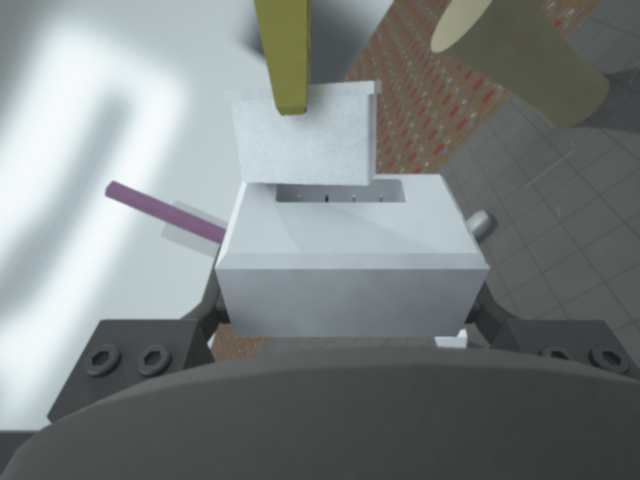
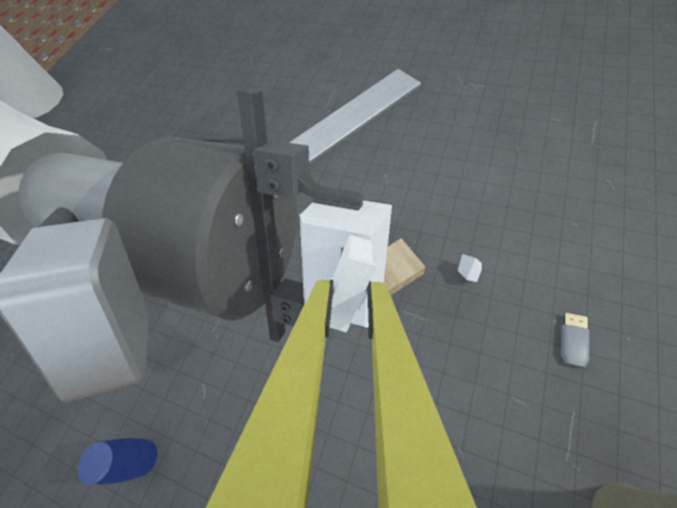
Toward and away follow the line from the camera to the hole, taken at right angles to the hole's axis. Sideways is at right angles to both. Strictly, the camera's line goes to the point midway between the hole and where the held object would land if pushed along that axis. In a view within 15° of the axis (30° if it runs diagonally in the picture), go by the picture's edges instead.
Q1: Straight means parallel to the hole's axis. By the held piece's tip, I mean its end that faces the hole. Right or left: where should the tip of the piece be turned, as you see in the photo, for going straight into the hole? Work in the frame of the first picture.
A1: left
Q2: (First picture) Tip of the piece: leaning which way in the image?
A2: Right
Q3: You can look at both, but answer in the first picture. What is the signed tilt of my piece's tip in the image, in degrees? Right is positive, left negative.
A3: 3°
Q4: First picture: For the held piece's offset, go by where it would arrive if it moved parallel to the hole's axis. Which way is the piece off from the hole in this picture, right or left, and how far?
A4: Left, 6.8 mm
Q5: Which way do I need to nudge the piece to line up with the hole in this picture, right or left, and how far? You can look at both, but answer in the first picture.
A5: Right, 6.8 mm
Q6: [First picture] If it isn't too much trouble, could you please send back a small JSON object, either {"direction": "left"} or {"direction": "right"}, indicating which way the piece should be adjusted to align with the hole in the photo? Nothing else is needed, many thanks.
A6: {"direction": "right"}
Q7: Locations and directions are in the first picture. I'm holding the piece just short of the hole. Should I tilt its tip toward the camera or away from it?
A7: Away from the camera.
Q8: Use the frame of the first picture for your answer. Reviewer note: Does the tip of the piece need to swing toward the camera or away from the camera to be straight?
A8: The tip needs to swing 17° away from the camera.
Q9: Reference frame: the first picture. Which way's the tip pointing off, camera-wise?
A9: Toward the camera.
